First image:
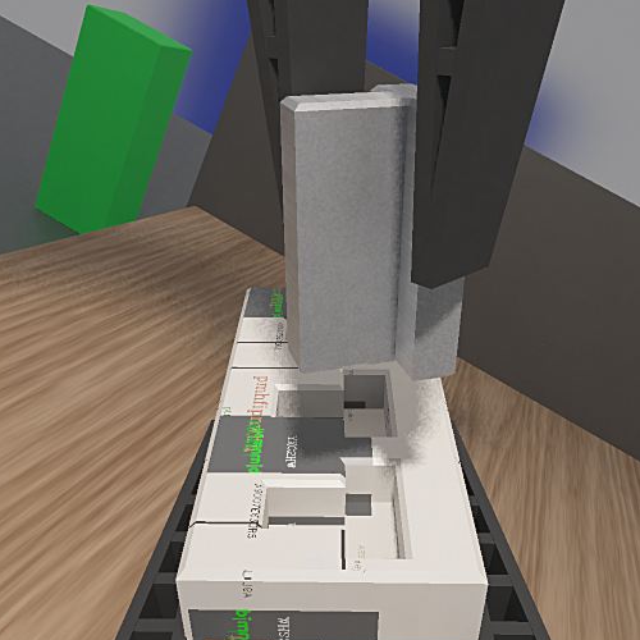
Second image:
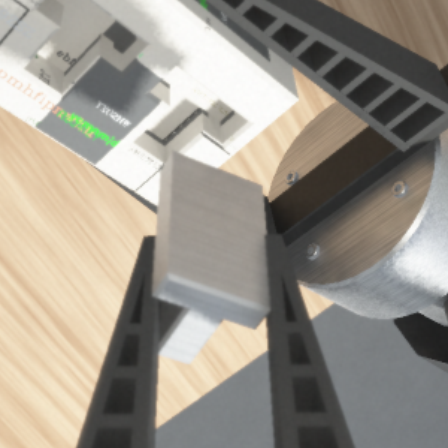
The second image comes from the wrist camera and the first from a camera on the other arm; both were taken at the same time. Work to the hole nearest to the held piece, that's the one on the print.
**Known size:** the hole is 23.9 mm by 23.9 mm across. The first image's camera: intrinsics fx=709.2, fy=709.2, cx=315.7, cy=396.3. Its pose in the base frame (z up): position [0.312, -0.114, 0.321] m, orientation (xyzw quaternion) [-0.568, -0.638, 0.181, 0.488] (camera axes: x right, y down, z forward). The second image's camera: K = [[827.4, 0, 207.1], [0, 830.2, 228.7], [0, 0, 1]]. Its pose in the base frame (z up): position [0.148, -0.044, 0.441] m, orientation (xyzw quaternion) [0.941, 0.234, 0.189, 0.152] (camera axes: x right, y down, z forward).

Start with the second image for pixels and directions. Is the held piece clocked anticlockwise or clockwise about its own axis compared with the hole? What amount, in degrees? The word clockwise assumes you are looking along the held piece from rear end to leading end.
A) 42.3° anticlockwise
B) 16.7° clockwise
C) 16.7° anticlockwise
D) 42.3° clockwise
C
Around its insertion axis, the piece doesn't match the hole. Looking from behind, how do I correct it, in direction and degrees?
Clockwise by 16.7°
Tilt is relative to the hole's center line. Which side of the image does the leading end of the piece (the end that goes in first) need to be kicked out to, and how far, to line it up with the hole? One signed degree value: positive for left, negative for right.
2.3°
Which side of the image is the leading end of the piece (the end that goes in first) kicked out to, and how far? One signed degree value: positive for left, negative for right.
-2.3°
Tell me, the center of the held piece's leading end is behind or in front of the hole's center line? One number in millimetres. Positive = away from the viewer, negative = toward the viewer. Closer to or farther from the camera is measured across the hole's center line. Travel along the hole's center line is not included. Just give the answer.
-3.1
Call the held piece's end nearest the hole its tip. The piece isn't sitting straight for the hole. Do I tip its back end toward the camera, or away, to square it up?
Away
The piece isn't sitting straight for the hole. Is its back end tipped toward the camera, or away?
Toward
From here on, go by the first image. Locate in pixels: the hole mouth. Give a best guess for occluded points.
[332, 503]
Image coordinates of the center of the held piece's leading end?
[361, 355]
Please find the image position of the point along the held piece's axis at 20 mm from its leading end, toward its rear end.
[364, 225]
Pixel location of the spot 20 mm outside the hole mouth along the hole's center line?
[332, 409]
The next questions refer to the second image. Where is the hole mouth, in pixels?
[180, 127]
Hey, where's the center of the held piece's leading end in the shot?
[196, 200]
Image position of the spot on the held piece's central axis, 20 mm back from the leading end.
[195, 265]
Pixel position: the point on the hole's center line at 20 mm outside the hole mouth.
[182, 181]
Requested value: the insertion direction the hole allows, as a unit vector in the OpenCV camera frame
[-0.04, -0.70, 0.71]
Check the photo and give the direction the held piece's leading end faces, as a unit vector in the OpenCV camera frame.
[0.00, -0.67, 0.74]
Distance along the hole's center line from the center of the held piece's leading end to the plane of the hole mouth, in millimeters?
29.9 mm
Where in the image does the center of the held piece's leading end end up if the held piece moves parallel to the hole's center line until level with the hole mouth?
[192, 116]
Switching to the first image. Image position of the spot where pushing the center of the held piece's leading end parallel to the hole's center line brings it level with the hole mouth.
[356, 503]
